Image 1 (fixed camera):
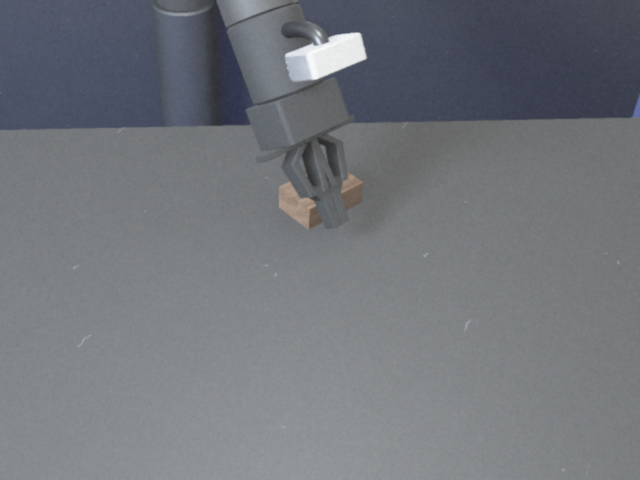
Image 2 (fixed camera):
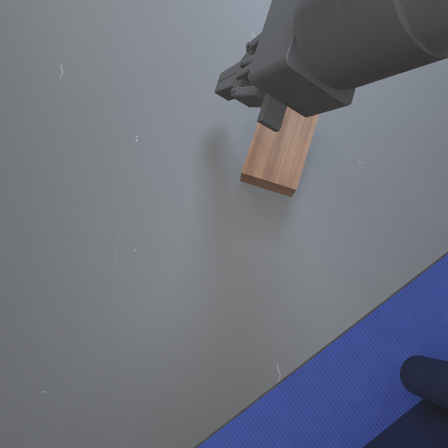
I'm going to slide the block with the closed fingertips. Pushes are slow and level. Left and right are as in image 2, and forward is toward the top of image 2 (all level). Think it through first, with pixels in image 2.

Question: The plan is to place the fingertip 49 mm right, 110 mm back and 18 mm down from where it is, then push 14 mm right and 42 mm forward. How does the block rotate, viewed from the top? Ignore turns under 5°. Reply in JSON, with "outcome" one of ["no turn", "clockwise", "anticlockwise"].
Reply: Center of mass: (279, 147)
Path: (282, 215) to (296, 168)
Looking along the push, its line passes 20 mm right of the center of mass.
Pushing on the right turns it counterclockwise.
Answer: {"outcome": "anticlockwise"}
